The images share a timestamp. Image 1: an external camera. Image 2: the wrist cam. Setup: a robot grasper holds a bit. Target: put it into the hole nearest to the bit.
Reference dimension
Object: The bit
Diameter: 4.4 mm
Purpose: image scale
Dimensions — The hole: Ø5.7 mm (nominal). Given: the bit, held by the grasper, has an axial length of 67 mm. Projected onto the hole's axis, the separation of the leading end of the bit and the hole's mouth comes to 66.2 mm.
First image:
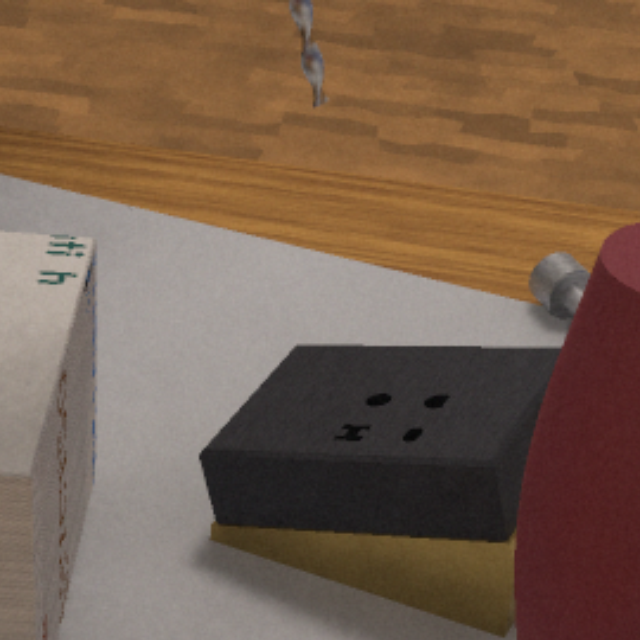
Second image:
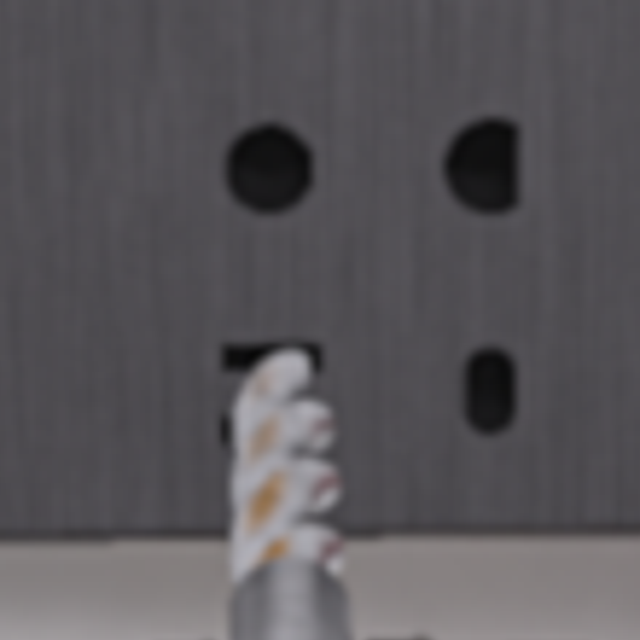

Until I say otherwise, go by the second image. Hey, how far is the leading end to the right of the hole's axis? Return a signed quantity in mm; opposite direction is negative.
0.6

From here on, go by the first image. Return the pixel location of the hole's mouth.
[378, 400]

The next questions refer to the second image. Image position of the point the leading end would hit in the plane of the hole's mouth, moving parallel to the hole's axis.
[278, 169]

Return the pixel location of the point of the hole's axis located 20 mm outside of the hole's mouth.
[269, 224]

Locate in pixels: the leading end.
[283, 397]

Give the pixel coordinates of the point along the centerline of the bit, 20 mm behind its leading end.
[287, 501]

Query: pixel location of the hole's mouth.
[269, 169]

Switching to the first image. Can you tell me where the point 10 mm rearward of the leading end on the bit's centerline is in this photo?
[310, 54]

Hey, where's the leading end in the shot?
[320, 103]

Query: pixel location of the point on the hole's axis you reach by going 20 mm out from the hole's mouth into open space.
[361, 315]

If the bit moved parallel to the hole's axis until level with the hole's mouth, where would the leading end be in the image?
[381, 400]
